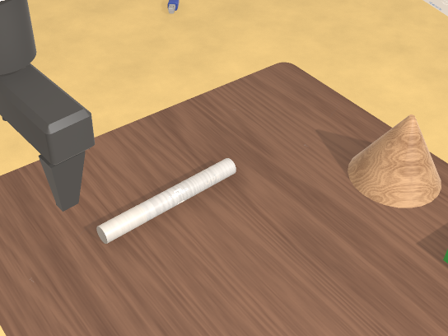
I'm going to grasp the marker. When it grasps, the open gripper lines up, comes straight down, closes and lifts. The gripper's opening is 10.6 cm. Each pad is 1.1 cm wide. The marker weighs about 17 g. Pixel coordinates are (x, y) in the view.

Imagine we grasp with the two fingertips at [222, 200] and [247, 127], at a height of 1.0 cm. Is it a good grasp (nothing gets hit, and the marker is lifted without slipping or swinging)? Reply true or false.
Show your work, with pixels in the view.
Way in: clear.
The fingers overlap it by 0.6 cm from their tips.
They only catch its edge, so the first finger pushes it aside.
Answer: false
